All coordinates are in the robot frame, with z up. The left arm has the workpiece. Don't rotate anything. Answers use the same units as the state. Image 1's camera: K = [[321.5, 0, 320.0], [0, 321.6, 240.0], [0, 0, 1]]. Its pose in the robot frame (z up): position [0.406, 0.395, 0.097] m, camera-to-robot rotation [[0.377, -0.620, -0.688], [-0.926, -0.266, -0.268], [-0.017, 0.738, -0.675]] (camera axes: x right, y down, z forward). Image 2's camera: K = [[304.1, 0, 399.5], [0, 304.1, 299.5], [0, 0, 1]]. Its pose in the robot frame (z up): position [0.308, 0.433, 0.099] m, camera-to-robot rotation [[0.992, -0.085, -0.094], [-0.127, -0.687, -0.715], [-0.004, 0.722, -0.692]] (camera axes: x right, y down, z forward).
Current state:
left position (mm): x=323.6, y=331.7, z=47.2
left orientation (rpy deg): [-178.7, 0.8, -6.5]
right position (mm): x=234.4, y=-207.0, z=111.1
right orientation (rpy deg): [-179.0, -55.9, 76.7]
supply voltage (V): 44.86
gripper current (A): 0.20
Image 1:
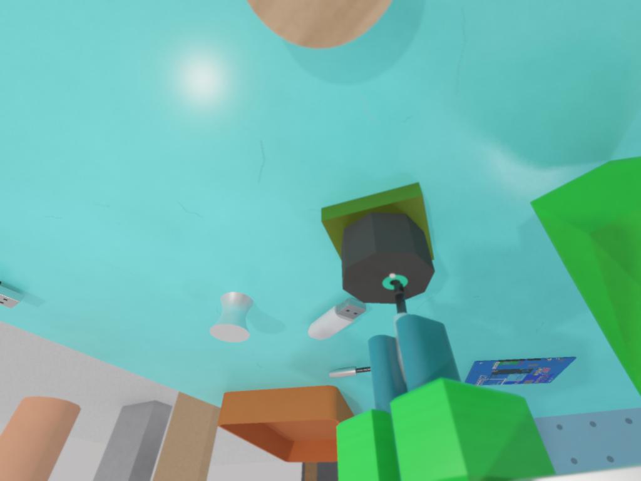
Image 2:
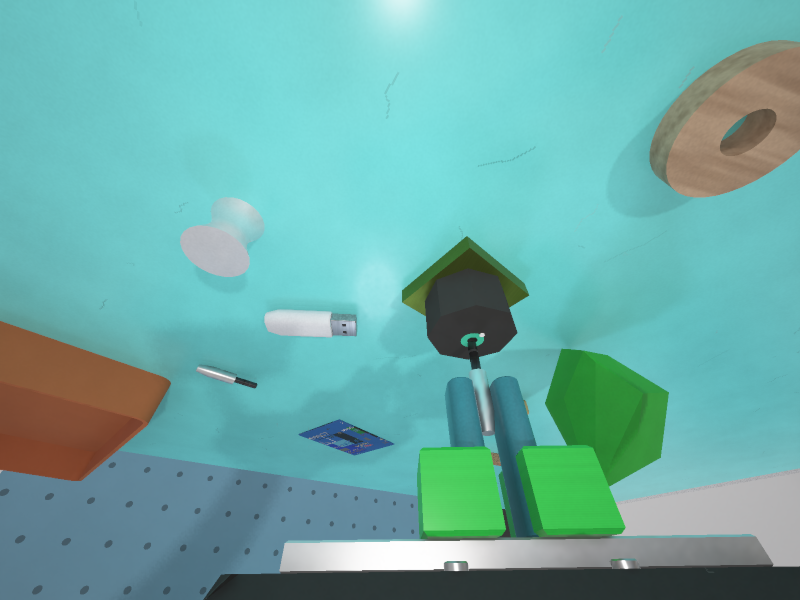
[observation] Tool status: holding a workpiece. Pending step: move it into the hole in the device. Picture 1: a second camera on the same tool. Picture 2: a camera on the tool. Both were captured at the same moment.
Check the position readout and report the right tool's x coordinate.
234.4
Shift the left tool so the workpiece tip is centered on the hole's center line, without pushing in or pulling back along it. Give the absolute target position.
x=323.9, y=333.2, z=47.2
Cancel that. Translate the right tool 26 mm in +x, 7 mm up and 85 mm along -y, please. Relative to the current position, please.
x=26.0, y=-85.0, z=7.0
